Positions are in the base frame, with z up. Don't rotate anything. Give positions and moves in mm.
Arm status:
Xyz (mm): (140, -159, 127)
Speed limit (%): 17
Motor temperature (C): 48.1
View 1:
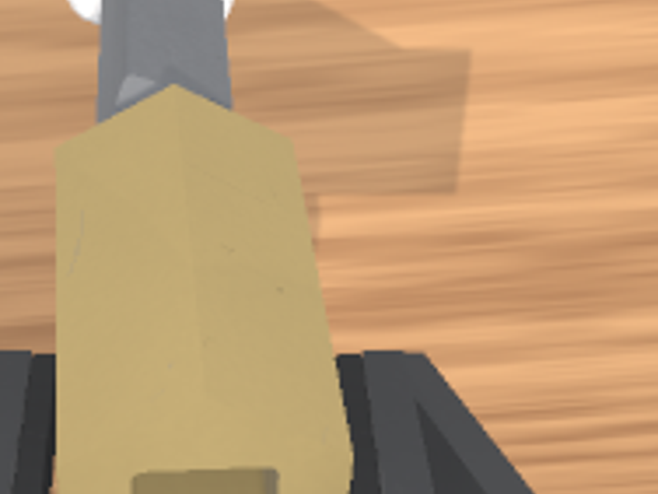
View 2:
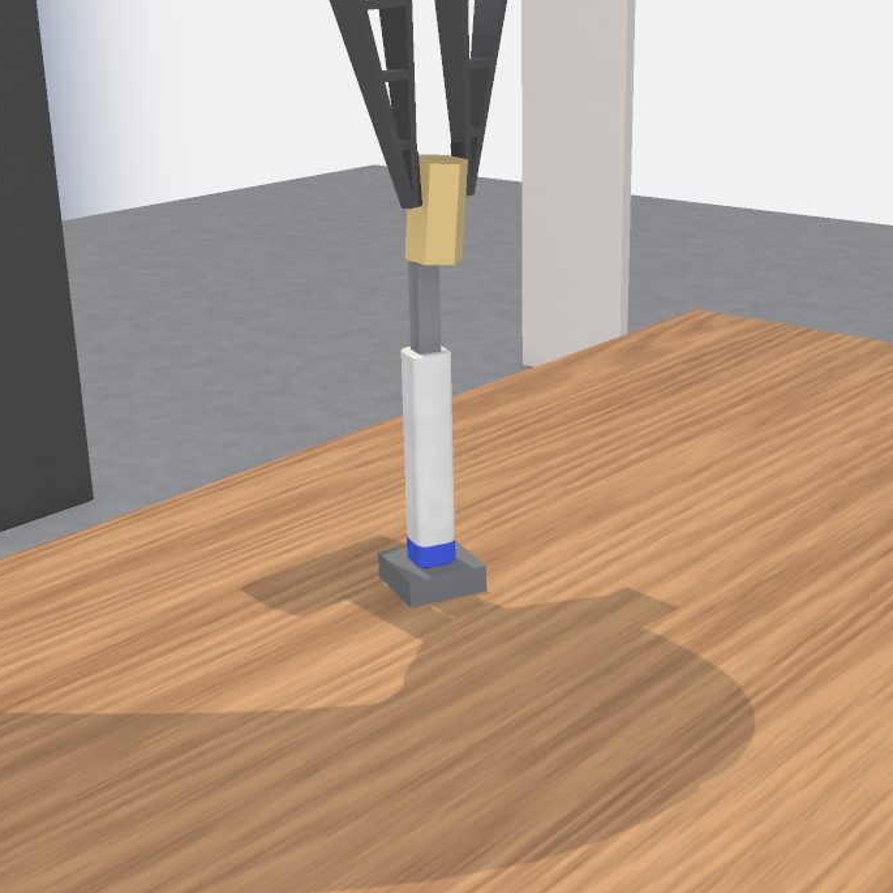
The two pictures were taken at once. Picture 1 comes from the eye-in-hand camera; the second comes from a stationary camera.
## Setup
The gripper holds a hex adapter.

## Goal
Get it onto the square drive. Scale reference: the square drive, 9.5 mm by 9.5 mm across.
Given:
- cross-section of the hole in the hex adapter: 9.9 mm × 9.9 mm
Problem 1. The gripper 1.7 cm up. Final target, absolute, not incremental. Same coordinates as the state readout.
(140, -159, 144)
